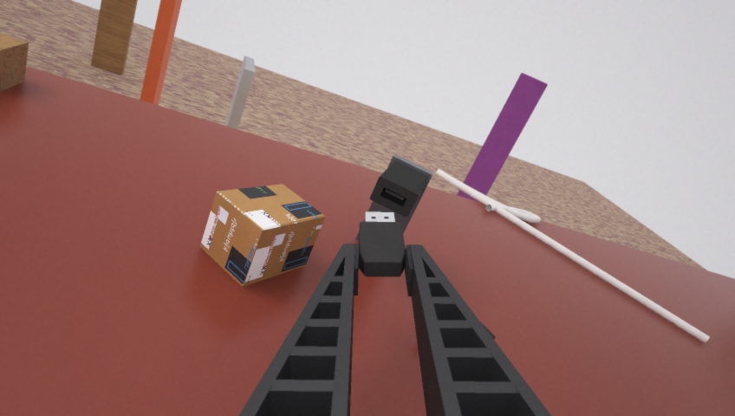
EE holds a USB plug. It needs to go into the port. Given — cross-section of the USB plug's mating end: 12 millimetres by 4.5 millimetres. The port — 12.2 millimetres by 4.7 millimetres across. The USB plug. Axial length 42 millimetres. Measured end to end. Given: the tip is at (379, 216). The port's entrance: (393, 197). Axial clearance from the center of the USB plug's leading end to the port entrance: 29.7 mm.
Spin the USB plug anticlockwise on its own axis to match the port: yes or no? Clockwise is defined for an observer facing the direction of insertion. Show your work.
Across its tip, its midline runs from (365, 216) to (393, 216)
Matched to the port, that would run from (366, 211) to (392, 221)
So it's rolled about 21° anticlockwise
Answer: no
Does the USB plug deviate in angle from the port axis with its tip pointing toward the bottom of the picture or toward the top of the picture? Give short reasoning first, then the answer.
Tip at (379, 216)
30 mm back along its center line: (381, 252)
If it were straight, that would be at (360, 243)
The difference has a component of 8.4 px toward the bottom of the picture
At about 2.54 px/mm, that's 8.4 / 2.54 = 3.3 mm
Its rear end leans asin(3.3 / 30) = 6° that way, so its tip points toward the top of the picture
Answer: up
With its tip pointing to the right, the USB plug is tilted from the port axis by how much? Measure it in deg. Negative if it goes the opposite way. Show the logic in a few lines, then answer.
Tip at (379, 216)
30 mm back along its center line: (381, 252)
If it were straight, that would be at (360, 243)
The difference has a component of 20.1 px to the right
At about 2.69 px/mm, that's 20.1 / 2.69 = 7.5 mm
Its rear end leans asin(7.5 / 30) = 14° that way, so its tip points to the left
Answer: -14
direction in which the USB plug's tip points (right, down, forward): [0.00, -0.42, 0.91]
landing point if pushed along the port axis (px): (393, 196)
